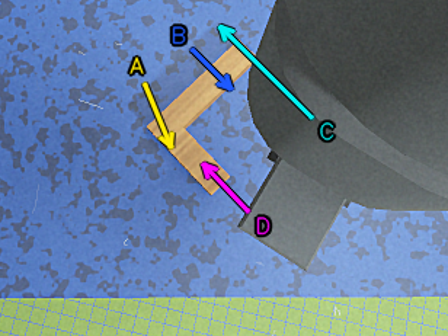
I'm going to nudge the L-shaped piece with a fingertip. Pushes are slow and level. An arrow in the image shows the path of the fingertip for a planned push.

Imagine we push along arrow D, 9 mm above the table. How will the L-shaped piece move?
It slides, and turns clockwise by about 10° (seen from above).
